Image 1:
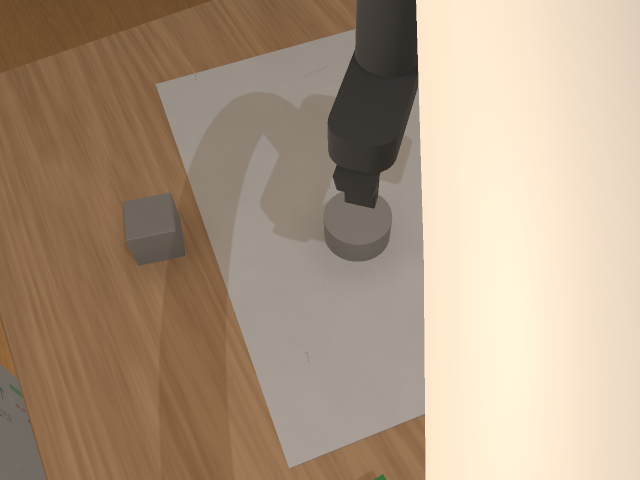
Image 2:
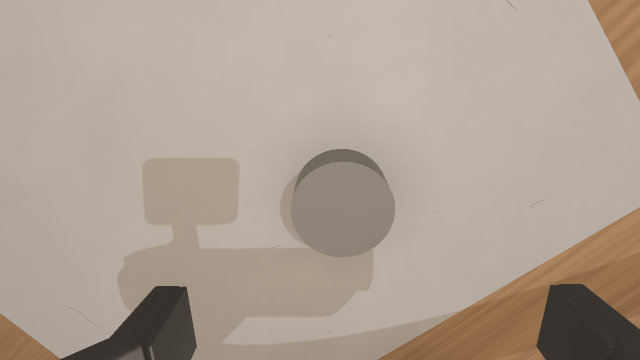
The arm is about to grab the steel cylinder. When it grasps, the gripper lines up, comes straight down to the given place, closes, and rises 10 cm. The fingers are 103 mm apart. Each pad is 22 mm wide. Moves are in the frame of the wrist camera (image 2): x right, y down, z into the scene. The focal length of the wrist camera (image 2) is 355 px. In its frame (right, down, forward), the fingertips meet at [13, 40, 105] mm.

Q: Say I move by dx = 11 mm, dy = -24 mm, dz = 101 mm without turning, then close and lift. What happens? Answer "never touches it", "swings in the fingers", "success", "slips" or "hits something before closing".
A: never touches it

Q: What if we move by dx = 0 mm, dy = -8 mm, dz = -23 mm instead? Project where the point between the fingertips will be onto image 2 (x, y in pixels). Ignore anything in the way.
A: [377, 319]

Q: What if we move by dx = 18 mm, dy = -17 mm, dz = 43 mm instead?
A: [394, 235]

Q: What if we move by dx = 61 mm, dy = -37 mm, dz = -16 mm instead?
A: [615, 191]

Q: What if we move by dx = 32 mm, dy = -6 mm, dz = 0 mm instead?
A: [474, 296]

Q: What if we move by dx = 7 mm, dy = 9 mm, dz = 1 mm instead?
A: [389, 344]

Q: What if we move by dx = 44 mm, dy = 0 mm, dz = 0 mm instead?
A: [515, 315]

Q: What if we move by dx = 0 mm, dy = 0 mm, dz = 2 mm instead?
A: [364, 313]
